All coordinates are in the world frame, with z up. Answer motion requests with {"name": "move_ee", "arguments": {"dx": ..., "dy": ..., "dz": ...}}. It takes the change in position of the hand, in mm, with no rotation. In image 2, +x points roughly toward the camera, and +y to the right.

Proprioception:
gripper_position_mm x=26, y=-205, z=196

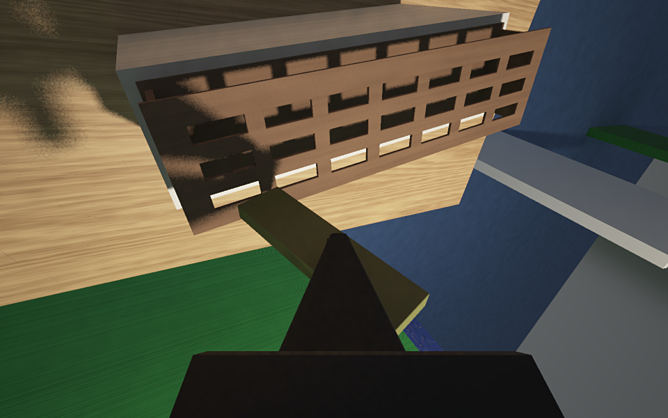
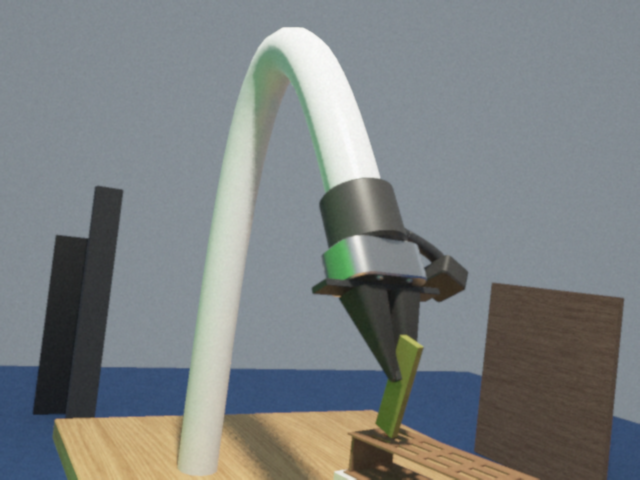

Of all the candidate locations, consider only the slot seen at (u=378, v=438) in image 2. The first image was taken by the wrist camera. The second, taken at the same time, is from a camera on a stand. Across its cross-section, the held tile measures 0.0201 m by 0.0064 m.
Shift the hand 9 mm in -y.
{"name": "move_ee", "arguments": {"dx": 0, "dy": -9, "dz": 0}}
